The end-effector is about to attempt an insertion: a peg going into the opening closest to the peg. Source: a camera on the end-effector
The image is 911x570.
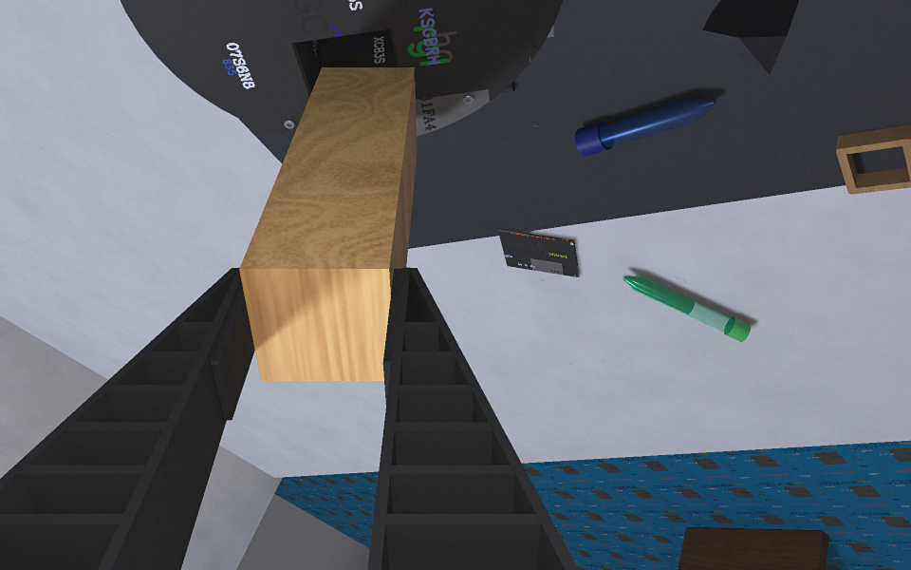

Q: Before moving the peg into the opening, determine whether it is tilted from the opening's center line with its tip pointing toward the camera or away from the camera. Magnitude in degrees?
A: away, 19°

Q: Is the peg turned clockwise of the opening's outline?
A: Yes.

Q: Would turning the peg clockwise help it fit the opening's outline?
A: No.

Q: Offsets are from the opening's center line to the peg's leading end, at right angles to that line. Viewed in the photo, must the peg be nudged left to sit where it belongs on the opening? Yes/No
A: Yes

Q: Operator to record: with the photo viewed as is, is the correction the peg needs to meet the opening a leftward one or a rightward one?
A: Leftward

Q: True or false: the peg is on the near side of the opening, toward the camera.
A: False

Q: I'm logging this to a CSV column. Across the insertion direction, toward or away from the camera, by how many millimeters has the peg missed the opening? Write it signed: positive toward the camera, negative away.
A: -9.9

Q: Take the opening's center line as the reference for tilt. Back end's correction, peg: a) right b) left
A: a

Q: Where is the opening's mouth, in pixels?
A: (352,76)

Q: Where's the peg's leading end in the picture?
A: (371,111)

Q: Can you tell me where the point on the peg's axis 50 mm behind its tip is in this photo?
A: (357,171)

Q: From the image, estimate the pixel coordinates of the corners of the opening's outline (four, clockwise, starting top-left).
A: (294,44), (389,31), (405,104), (318,116)

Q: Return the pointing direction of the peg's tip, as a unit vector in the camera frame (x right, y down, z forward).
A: [0.00, -0.58, 0.82]

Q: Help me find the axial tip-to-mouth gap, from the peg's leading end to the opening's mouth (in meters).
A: 0.0082 m

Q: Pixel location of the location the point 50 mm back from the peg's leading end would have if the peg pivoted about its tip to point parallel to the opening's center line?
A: (373,210)

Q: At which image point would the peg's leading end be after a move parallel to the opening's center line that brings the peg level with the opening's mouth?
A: (370,97)

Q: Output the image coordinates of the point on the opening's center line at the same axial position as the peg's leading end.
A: (352,90)

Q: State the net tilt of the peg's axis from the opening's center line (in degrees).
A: 20°
